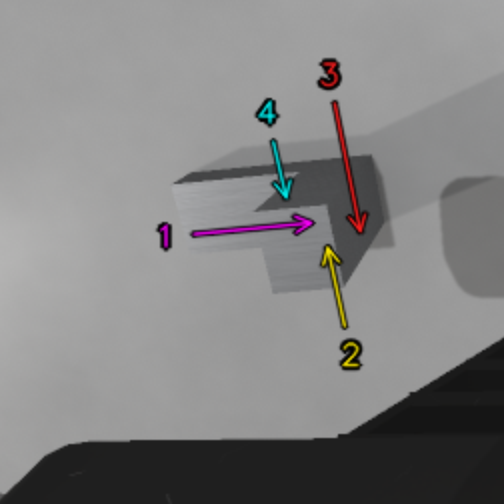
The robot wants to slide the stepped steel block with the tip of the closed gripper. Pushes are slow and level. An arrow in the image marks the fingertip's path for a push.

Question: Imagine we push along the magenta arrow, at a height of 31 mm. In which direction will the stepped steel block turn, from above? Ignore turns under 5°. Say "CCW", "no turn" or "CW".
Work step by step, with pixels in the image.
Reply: The push goes from [193, 234] to [311, 222].
In the image, it goes mostly right.
The center of mass is at [298, 213]. Projected to the push's height, it's at [287, 224].
The push's line passes through the center of mass.
Pushing right, through the center of mass, slides it with almost no turn.
Answer: no turn
